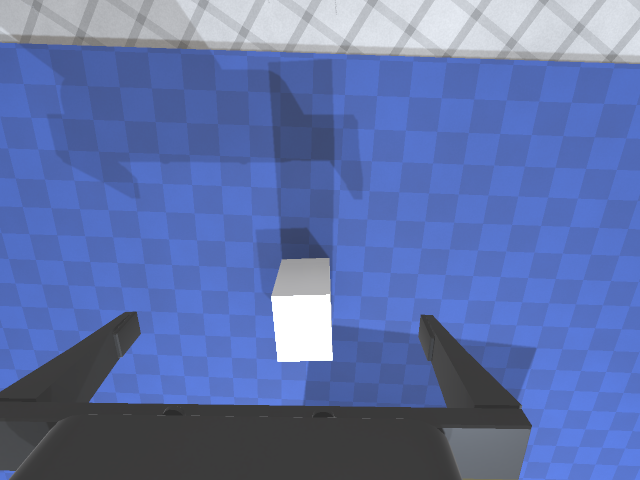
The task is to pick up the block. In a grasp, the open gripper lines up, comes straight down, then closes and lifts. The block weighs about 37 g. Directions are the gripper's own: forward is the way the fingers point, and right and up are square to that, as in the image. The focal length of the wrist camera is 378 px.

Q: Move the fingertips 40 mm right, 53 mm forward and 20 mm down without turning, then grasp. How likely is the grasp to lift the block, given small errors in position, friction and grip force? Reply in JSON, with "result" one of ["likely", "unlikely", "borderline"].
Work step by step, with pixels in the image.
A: Open fingertips: (270, 301) and (470, 303)
Their height above the table: 23 mm
Way in: clear.
The fingers overlap it by 20 mm from their tips.
Width at the pads: 27 mm
Once gripped, the pads press on it about 5° from head-on.
Weight: about 37 g
Center of mass: (305, 306), 3 mm horizontally from the middle of where it's gripped
The pads can hold that.
Answer: {"result": "likely"}

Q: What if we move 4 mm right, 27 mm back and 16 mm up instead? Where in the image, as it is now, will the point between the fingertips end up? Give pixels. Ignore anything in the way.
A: (280, 328)

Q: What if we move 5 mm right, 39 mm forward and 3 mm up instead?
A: (299, 271)

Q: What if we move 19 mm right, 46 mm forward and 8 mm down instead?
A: (328, 285)

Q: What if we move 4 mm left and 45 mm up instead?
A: (261, 205)

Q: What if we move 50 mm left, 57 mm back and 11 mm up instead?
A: (16, 421)

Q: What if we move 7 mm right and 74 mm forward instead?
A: (306, 249)

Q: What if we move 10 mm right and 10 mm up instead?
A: (305, 299)
